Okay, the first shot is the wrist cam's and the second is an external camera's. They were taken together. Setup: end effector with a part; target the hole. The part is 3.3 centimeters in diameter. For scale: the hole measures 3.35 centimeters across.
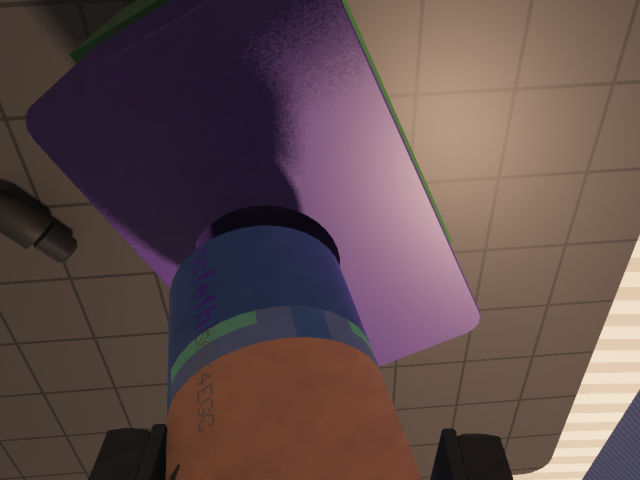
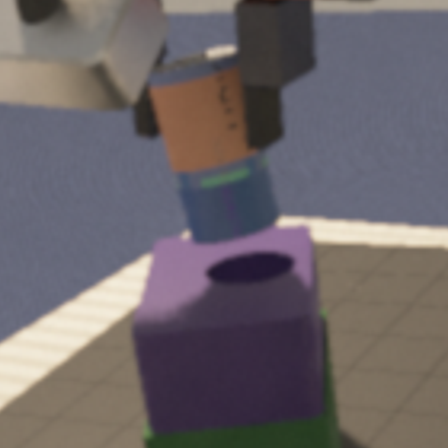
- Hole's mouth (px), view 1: (266, 268)
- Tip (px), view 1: (258, 295)
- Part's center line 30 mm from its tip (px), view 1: (283, 433)
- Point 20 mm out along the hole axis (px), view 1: (264, 332)
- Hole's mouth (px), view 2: (250, 267)
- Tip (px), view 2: (236, 230)
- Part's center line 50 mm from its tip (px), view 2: (200, 91)
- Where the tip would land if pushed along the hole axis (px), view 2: (243, 274)
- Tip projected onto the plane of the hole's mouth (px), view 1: (261, 243)
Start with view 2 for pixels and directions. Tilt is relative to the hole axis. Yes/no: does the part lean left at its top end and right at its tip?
yes
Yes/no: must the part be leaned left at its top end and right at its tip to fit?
no
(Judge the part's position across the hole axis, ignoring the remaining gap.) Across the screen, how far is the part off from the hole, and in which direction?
3.0 mm to the left
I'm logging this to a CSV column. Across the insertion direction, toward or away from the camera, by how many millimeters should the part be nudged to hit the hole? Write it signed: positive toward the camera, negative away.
-6.4
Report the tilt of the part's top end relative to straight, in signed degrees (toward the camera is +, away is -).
-6°
